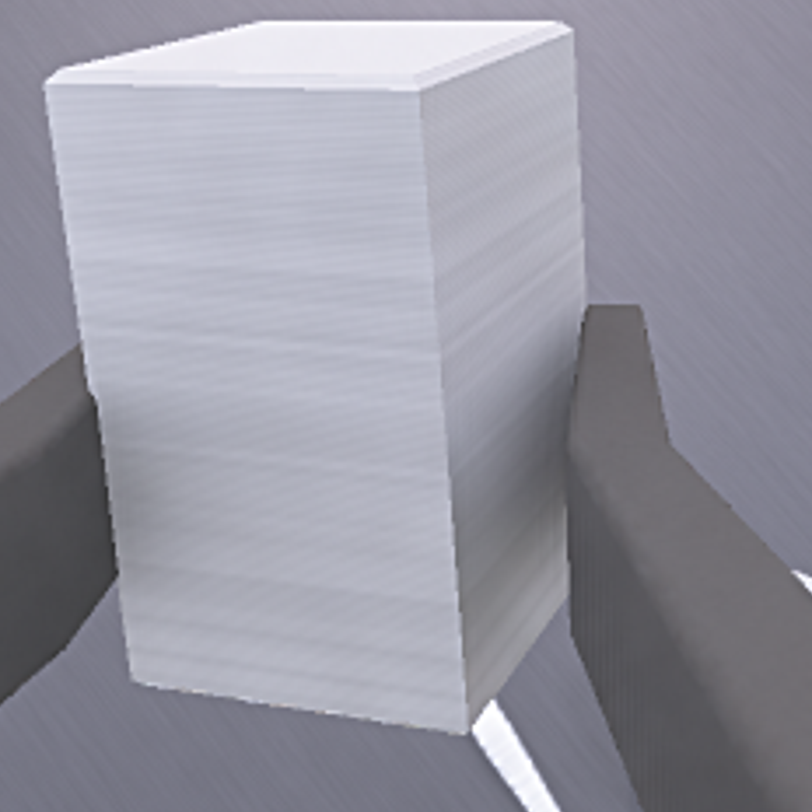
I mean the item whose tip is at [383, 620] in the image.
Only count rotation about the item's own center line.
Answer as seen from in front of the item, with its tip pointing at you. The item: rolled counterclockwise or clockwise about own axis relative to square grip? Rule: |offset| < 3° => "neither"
counterclockwise
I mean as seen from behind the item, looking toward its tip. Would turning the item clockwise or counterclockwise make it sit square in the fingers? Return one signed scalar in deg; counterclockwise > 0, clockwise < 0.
+17
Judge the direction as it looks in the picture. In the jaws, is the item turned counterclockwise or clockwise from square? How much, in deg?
clockwise, 17°
